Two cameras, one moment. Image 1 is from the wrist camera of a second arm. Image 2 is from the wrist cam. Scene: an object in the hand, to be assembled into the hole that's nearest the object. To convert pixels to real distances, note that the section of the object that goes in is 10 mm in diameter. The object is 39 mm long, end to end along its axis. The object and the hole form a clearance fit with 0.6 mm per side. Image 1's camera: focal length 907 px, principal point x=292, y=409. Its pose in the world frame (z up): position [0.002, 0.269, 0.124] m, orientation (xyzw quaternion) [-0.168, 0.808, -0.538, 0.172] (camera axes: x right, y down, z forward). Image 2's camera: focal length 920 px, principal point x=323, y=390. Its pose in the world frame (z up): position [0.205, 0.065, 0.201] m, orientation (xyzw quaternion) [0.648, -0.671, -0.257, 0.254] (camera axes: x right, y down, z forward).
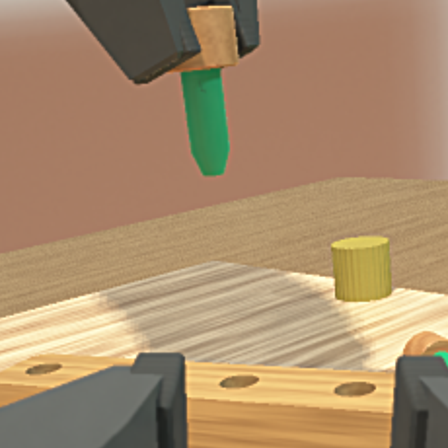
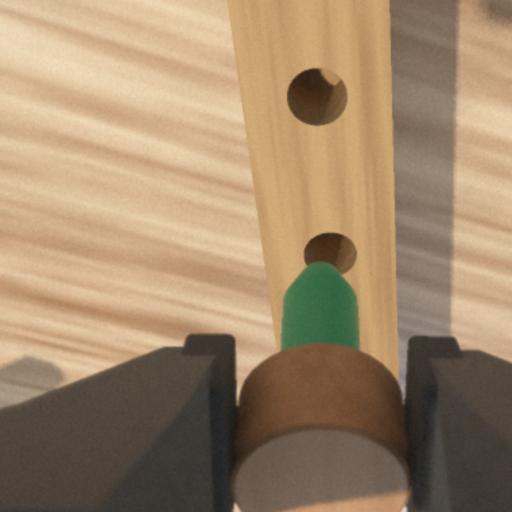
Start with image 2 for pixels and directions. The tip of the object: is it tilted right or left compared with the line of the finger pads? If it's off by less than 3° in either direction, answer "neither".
neither
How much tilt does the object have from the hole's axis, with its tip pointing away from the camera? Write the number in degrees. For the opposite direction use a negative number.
0
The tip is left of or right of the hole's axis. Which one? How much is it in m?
right, 0.0002 m
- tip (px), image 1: x=213, y=174
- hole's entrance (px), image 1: x=239, y=381
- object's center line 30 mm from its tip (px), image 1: x=197, y=49
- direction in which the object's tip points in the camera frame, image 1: [0.10, 0.93, 0.36]
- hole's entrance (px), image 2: x=317, y=97
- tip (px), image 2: x=320, y=278
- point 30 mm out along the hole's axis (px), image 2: x=317, y=180
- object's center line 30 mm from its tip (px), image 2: x=320, y=432
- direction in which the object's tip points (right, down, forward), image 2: [-0.01, -0.67, 0.74]
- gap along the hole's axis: 0.0564 m
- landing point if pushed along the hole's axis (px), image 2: x=318, y=98
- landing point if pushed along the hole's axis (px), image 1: x=239, y=381
